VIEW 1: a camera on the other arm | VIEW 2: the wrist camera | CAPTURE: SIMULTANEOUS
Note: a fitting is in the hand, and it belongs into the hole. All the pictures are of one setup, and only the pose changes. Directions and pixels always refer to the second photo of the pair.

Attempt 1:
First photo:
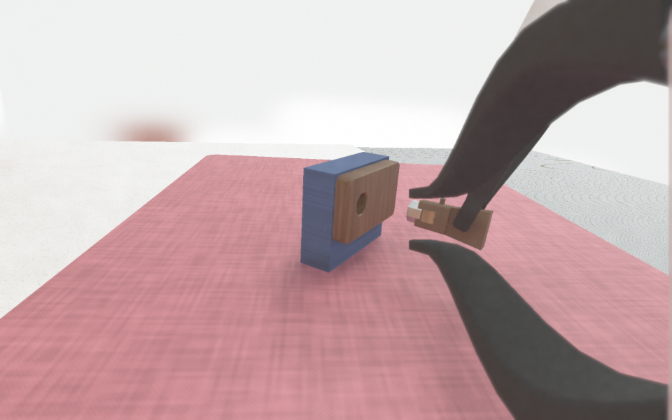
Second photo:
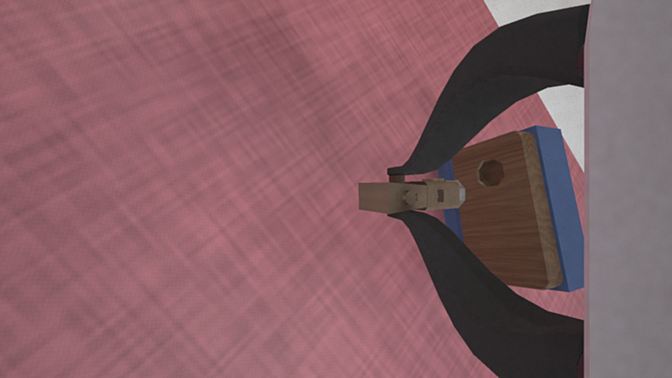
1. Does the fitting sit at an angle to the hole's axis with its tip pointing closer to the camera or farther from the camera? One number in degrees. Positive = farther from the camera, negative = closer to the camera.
-1
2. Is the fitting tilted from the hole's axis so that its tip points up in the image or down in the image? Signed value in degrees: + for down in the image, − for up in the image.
0

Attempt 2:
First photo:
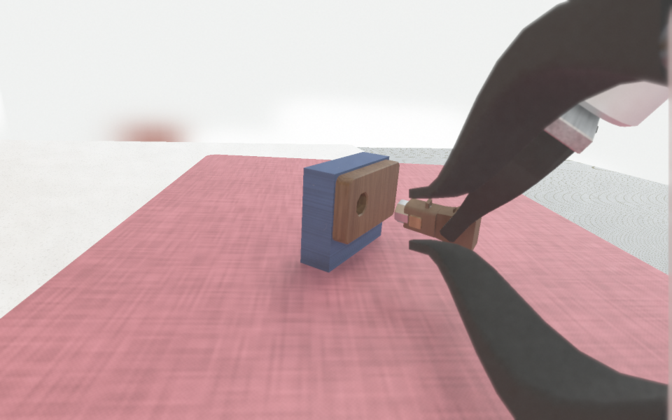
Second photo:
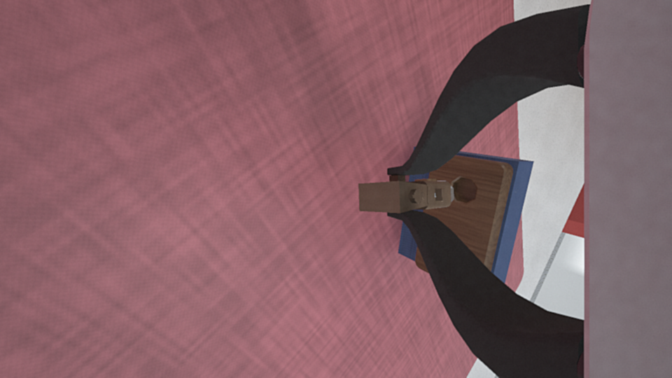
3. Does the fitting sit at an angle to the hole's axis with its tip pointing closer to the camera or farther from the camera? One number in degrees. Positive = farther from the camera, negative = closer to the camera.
-1
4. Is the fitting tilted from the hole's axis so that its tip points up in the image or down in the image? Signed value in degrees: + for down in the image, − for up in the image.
3

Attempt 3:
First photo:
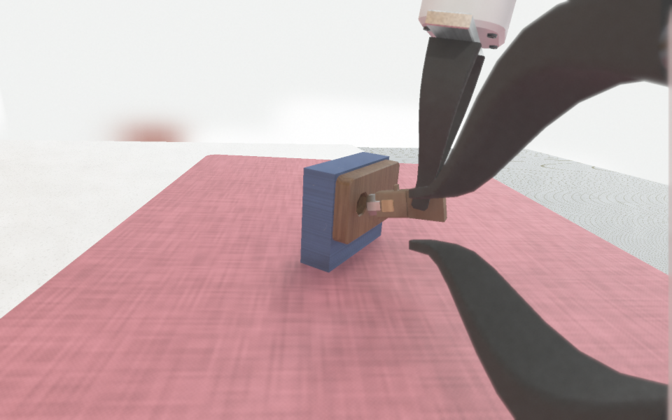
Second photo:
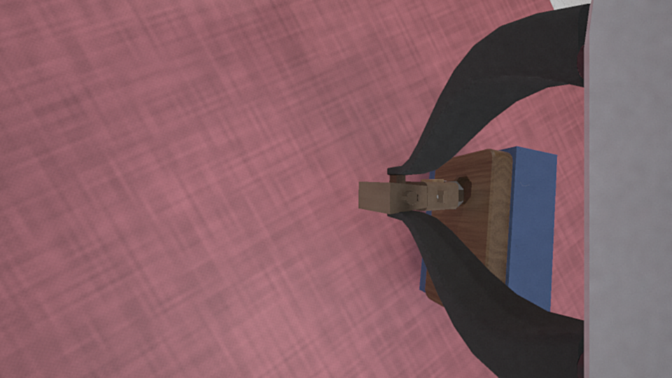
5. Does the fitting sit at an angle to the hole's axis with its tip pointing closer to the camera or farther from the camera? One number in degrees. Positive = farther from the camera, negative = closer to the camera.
14
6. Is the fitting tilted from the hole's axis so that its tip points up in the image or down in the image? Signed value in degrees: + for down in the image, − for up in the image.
-7
